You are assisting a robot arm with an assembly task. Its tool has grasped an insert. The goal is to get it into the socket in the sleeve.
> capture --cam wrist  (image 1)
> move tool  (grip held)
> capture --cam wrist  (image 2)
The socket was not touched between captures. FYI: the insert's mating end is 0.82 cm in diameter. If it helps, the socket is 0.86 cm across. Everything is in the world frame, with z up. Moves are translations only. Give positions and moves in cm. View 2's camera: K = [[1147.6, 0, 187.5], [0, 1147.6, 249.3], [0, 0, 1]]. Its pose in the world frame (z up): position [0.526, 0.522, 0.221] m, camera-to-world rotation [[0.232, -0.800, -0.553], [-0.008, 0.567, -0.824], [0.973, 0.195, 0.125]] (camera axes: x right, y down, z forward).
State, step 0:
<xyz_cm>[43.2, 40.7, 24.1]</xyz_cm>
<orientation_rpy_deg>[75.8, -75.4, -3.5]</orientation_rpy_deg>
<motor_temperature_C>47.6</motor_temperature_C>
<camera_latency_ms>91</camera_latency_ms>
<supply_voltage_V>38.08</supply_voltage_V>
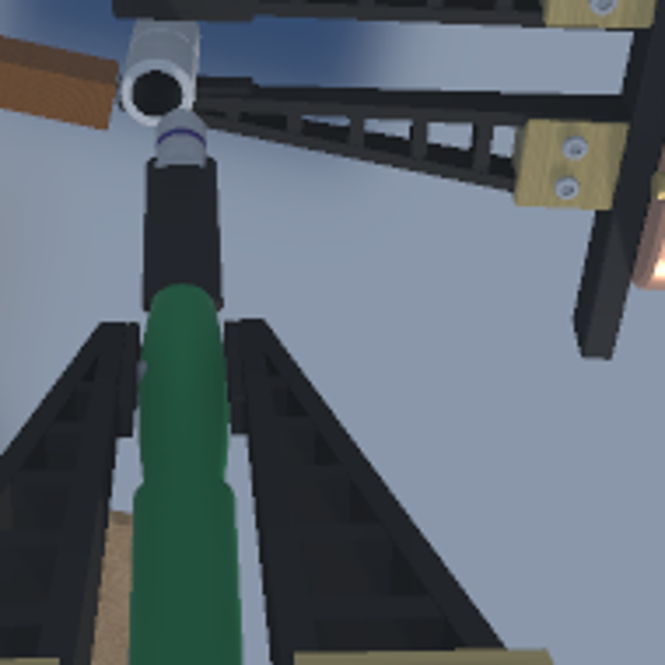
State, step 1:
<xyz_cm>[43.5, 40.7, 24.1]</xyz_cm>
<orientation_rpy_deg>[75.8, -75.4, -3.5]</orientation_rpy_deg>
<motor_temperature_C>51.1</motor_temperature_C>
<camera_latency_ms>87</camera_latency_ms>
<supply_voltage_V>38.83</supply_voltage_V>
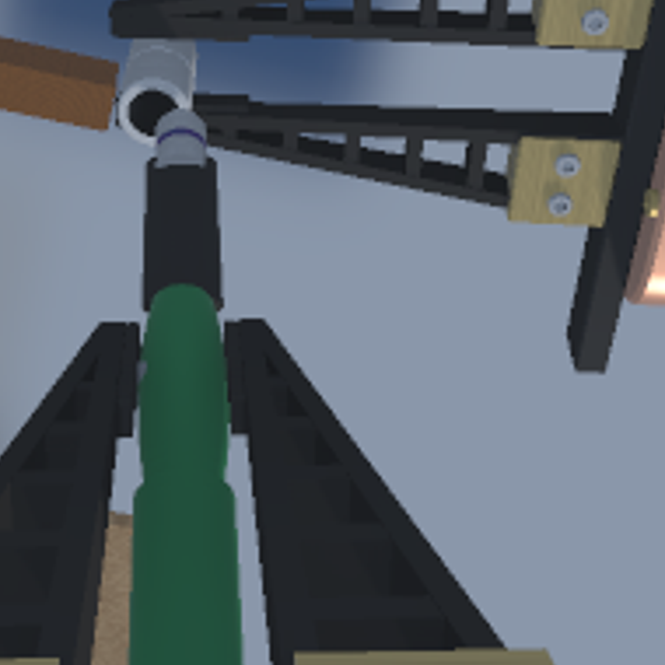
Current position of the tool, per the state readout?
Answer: [43.5, 40.7, 24.1]

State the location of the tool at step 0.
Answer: [43.2, 40.7, 24.1]
